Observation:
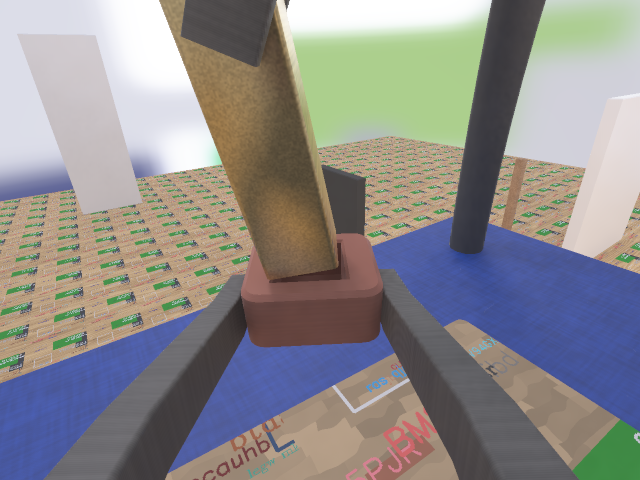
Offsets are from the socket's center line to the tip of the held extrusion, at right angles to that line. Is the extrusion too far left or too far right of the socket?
left
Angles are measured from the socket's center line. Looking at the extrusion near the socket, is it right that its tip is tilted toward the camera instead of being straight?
No
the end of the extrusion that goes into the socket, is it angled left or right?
right
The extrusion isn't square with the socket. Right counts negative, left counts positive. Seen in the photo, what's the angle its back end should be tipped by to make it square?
-10°
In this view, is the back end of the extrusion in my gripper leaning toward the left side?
Yes
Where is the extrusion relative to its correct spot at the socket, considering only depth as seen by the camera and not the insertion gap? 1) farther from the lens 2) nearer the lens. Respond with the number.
2
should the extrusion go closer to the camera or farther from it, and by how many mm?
farther from the camera, 3.3 mm
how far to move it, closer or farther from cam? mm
farther, 3.3 mm
